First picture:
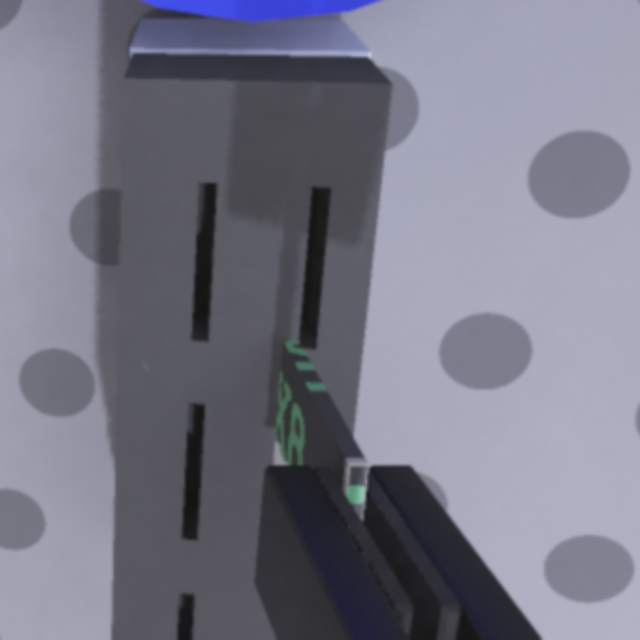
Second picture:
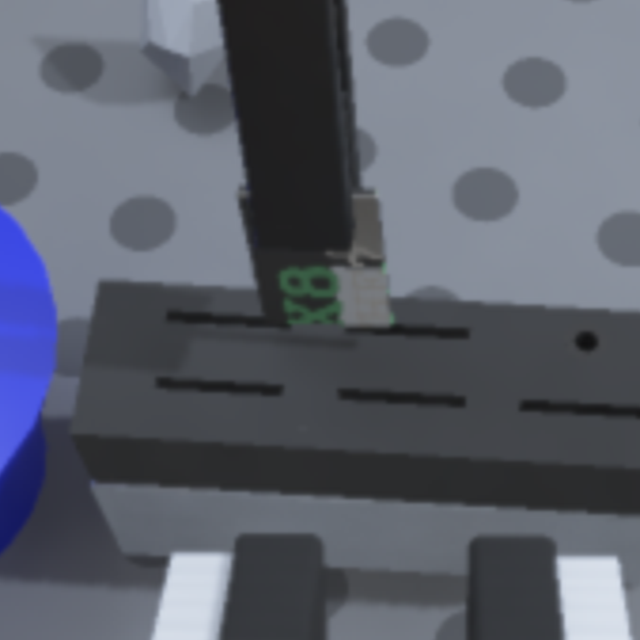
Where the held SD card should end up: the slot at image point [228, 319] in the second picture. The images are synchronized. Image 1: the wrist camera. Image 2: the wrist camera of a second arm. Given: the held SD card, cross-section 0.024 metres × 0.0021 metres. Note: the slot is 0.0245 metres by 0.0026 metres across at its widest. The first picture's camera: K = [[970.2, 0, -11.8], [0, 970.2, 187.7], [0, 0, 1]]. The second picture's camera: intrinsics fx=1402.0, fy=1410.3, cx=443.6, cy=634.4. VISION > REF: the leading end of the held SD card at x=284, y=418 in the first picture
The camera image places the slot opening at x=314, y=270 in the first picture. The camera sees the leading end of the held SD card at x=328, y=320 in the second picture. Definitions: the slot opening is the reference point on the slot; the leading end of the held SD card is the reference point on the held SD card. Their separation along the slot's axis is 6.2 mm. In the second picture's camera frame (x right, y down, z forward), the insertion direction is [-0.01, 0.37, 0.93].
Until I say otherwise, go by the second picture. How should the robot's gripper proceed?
Tilt the held SD card's rear end 8 deg toward the camera, pivoting on its leading end. Shift the held SD card 19 mm left and 8 mm away from the camera. Then guide it straight in.
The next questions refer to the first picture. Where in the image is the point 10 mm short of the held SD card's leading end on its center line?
x=301, y=456
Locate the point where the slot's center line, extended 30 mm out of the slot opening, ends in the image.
x=343, y=376
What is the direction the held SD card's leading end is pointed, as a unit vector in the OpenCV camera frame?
[0.07, -0.26, 0.96]
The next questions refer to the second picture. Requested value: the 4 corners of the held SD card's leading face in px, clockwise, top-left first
x=266, y=314, x=391, y=318, x=390, y=326, x=264, y=323
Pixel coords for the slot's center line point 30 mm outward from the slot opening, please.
x=205, y=219
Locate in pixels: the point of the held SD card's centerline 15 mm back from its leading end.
x=318, y=263
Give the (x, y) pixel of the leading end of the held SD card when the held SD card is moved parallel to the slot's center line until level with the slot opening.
x=330, y=339
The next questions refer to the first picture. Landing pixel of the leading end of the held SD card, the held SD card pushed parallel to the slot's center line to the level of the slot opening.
x=280, y=396
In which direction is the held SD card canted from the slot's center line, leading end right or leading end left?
left
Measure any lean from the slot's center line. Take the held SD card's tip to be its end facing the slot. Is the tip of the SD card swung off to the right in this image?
No.
